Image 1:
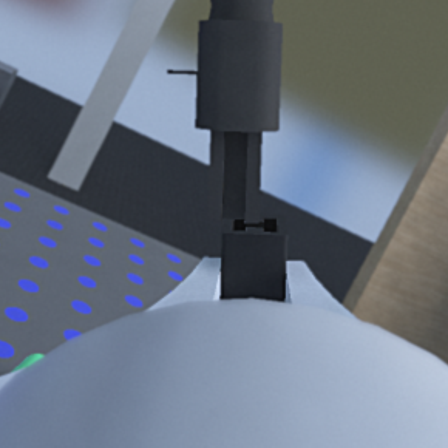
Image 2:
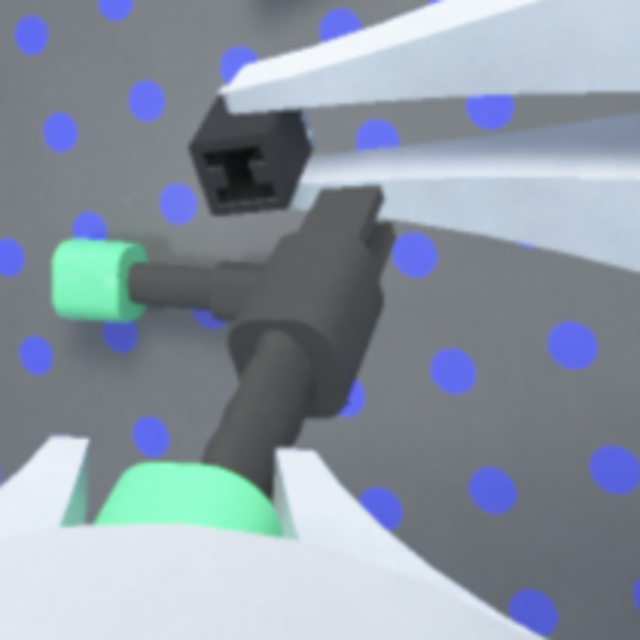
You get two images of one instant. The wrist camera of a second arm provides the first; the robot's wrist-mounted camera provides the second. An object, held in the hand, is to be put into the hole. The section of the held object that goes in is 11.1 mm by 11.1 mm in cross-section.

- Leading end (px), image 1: x=234, y=216
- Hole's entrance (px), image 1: x=255, y=223
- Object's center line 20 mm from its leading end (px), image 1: x=237, y=126
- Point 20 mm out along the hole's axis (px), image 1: x=257, y=148
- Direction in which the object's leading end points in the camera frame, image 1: [-0.04, 1.00, 0.00]
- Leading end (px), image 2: x=359, y=211
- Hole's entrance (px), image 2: x=239, y=176
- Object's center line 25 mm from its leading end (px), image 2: x=319, y=297
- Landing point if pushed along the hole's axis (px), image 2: x=367, y=183
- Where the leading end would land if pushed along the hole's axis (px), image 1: x=232, y=257

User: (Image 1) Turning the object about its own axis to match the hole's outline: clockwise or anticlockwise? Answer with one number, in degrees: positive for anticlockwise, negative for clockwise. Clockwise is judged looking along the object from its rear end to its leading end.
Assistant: 0

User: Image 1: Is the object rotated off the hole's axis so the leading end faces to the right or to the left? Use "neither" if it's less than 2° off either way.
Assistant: neither

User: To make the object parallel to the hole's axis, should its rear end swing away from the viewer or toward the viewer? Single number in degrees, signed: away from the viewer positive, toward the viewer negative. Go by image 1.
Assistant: -5

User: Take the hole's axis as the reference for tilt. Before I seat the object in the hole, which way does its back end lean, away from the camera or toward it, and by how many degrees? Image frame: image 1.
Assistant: Away from the camera, by 5 degrees.

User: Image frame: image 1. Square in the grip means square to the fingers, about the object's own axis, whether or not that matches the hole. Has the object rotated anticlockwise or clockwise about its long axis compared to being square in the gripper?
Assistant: Anticlockwise

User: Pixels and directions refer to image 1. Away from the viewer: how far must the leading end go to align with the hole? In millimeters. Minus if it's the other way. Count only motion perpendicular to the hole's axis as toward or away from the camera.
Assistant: 23.7

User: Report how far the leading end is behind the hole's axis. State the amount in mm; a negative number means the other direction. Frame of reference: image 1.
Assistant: -23.7

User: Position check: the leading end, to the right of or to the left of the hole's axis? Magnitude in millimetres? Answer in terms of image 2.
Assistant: 22.4 mm right
